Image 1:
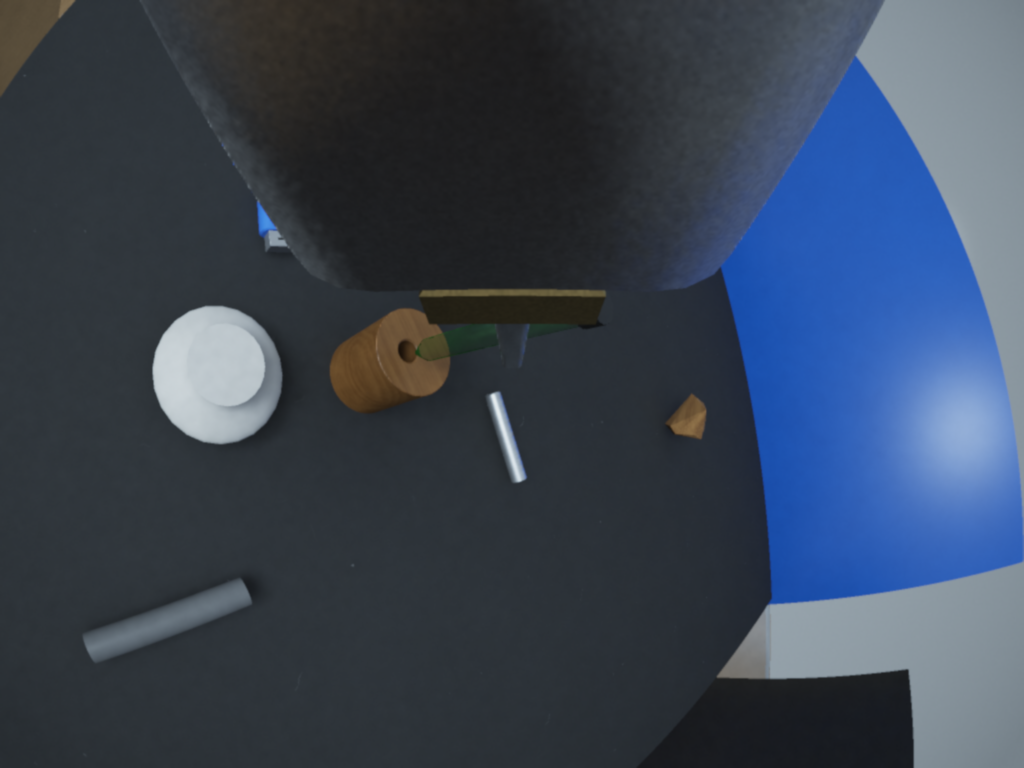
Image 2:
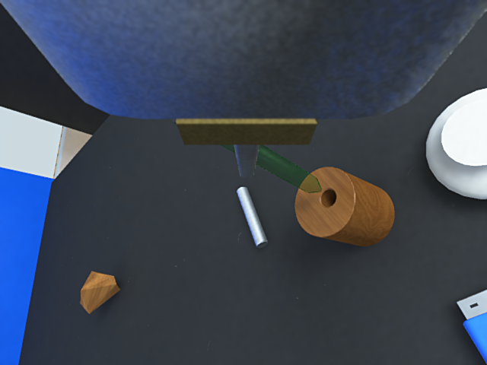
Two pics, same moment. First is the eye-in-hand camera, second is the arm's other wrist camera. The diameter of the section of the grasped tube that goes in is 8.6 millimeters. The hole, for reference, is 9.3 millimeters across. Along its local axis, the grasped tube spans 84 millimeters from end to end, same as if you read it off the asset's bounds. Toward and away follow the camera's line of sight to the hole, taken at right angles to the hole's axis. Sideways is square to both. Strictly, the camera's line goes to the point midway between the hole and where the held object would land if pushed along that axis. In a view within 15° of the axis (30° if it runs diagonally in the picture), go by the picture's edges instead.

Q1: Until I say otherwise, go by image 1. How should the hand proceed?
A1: Tilt the grasped tube's rear end 5° up in the image and 5° farther from the camera, pivoting on its tip. Move the grasped tube 2.0 mm up in the image and 1.7 mm farther from the camera. Then push it straight in.
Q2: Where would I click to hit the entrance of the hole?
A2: [408, 351]
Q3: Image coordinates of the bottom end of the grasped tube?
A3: [417, 352]
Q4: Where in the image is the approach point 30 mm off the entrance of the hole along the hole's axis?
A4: [456, 328]
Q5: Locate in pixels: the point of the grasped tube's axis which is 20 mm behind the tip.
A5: [448, 344]
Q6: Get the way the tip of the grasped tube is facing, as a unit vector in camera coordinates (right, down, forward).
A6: [-0.71, 0.12, 0.69]
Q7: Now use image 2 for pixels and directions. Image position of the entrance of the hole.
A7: [327, 197]
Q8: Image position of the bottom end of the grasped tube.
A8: [320, 190]
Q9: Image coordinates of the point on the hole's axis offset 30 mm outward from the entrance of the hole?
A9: [289, 184]
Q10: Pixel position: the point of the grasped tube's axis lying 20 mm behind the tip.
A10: [295, 175]
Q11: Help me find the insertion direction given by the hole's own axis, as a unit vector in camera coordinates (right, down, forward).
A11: [0.73, 0.24, 0.64]
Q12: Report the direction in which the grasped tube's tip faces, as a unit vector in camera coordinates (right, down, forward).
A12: [0.71, 0.36, 0.60]
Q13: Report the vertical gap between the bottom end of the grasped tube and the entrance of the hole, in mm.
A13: 6.6
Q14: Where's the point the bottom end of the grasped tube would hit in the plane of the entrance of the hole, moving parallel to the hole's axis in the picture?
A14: [327, 192]
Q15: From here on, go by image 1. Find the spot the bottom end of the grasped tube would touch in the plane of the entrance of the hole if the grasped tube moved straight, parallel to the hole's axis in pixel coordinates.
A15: [407, 357]
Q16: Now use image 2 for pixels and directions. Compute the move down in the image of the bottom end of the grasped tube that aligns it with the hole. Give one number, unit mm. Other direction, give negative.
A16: 2.4
